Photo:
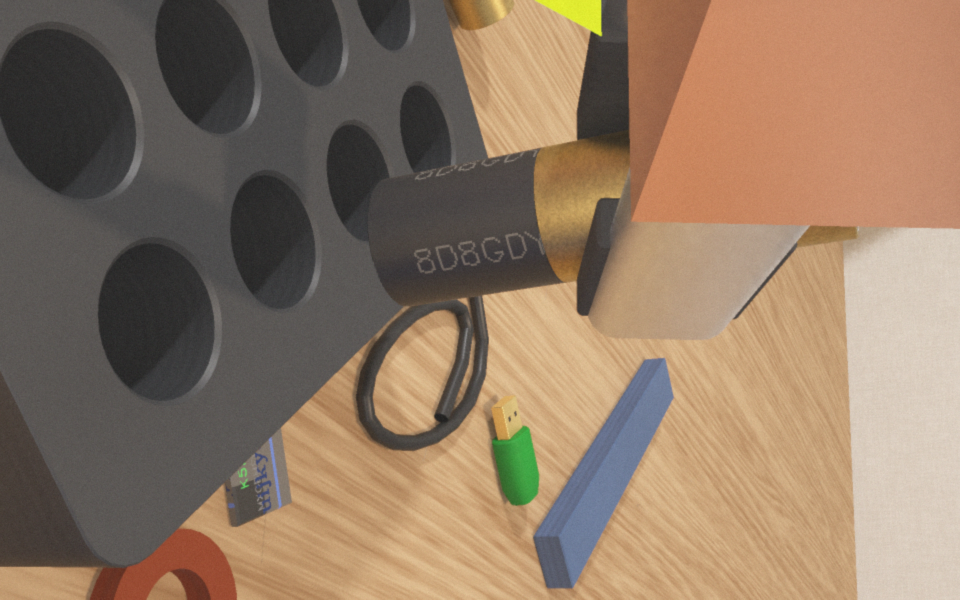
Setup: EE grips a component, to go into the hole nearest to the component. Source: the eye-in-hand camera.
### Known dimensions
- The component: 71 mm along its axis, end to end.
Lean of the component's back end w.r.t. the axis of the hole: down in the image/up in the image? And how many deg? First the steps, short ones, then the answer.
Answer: Tip at [396, 243]
30 mm back along its center line: [572, 212]
If it were straight, that would be at [567, 216]
The difference has a component of 3.1 px up in the image
At about 6.65 px/mm, that's 3.1 / 6.65 = 0.5 mm
Its back end leans asin(0.5 / 30) = 1° that way, so its tip points down in the image
Final answer: 1° up
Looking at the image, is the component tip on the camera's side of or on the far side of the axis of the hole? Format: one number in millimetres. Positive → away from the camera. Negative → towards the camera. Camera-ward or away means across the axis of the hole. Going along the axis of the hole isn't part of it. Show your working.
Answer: Tip at [396, 243], hole at [278, 241]
Gap along the axis ≈ 25.0 mm
Pushed straight in, it lands at [273, 262]
Its miss has a component of 8.6 px towards the camera
Scale that way ≈ 3.54 px/mm
Offset = 8.6 / 3.54 = 2.4 mm
Final answer: -2.4
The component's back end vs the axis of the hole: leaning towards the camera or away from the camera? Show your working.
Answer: If it were straight, the component would be seen about 59° from end-on
It's seen about 65° from end-on
Its back end leans 65 - 59 = 6° away from the camera, so its tip points towards the camera
Final answer: away
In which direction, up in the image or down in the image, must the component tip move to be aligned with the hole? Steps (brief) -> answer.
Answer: Tip at [396, 243], hole at [278, 241]
Gap along the axis ≈ 25.0 mm
Pushed straight in, it lands at [273, 262]
Its miss has a component of 19.8 px down in the image
Scale that way ≈ 5.76 px/mm
Offset = 19.8 / 5.76 = 3.4 mm
Final answer: up
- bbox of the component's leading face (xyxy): [365, 179, 424, 306]
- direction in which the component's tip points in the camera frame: [-0.93, 0.14, 0.35]
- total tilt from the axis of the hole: 6°
